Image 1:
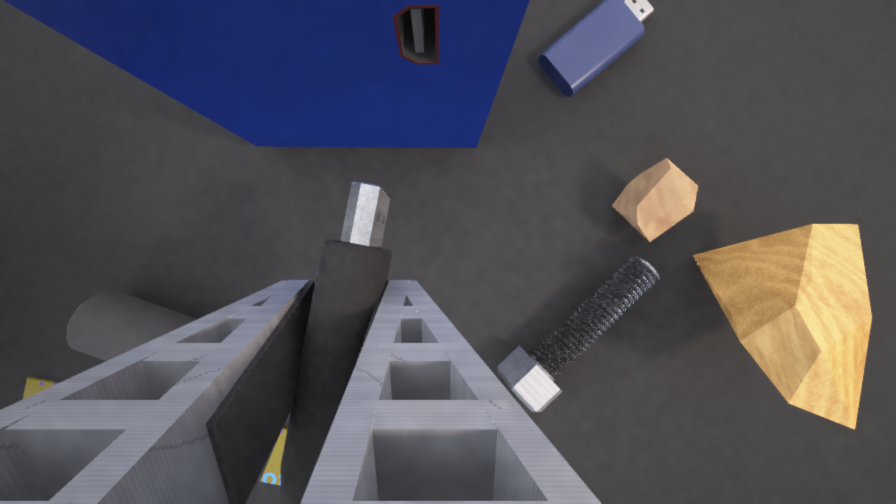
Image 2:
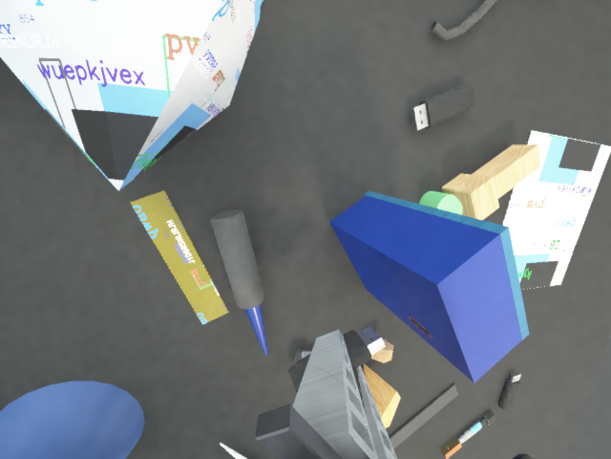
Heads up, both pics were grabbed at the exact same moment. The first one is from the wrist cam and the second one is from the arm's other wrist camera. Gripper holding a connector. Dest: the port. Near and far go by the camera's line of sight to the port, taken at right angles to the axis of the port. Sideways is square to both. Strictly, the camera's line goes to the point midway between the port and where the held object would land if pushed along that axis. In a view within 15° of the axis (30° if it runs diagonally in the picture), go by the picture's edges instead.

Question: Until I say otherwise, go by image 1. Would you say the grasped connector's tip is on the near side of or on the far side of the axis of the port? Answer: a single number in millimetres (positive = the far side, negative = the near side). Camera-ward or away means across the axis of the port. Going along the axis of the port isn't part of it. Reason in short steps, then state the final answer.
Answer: Image 1: tip at (372, 189), port at (418, 38)
Image 2: tip at (376, 334), port at (419, 326)
Let g be the gap along the axis, d the offset away from image 1's camera, and s the offset to the right in image 1
s ≈ -6.9 mm
In image 1 it looks 21.4 mm out along the axis: 0.88 g + 0.47 d + 0.03 s = 21.4
In image 2 it looks -9.7 mm across the axis (down is positive): -0.87 d + 0.49 s = -9.7
Solving: g = 20.7 mm, d = 7.3 mm
=> 7.3
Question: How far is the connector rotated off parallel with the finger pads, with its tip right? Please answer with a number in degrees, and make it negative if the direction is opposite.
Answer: 11
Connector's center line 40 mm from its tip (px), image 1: (324, 437)
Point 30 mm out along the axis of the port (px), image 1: (418, 248)
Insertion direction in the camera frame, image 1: [0.00, -1.00, 0.00]
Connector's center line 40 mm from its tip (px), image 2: (308, 375)
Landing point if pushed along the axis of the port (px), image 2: (406, 310)
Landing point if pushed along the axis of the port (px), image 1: (371, 59)
